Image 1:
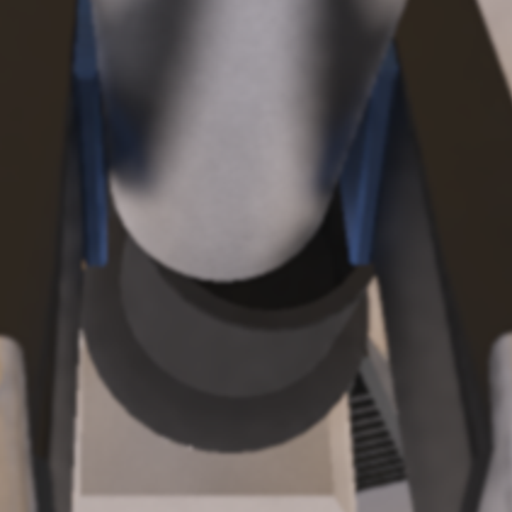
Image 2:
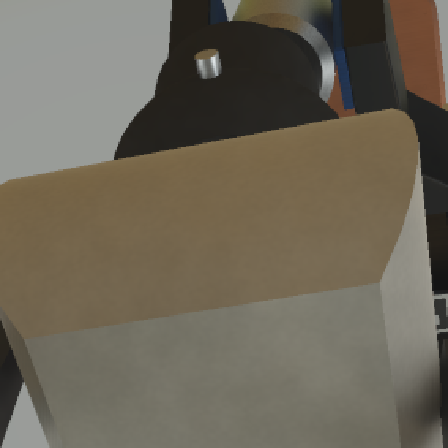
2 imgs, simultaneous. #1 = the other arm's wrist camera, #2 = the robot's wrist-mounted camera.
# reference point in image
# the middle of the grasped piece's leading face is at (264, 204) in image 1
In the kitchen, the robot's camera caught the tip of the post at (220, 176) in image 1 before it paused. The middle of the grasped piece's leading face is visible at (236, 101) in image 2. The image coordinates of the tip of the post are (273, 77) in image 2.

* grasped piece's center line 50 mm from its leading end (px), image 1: (209, 345)
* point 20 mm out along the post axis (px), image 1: (213, 230)
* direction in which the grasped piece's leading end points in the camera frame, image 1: [0.10, -0.51, -0.85]
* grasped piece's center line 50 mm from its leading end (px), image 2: (234, 258)
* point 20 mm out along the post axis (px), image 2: (262, 116)
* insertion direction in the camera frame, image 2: [0.16, -0.53, 0.83]
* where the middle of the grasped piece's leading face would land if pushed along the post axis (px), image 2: (243, 78)
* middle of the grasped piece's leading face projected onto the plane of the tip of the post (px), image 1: (272, 168)
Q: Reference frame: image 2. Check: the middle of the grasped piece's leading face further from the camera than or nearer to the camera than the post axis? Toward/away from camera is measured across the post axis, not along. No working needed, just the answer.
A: further
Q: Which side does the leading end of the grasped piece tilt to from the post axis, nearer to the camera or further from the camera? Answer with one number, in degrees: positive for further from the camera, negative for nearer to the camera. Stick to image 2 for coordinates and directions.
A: -3.2
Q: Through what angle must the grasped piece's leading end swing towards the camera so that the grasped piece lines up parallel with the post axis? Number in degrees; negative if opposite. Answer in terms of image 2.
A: -3.2
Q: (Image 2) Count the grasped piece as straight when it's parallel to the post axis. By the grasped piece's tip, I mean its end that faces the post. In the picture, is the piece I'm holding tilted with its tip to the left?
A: Yes
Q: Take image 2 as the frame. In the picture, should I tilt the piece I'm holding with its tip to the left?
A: No
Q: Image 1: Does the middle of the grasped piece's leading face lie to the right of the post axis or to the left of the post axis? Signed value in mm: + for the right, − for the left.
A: 5
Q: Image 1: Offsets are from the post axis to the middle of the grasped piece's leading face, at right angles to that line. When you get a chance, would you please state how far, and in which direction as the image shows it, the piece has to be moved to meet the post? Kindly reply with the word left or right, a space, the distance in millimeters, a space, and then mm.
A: left 5 mm
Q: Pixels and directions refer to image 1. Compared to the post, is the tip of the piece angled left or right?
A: Right.
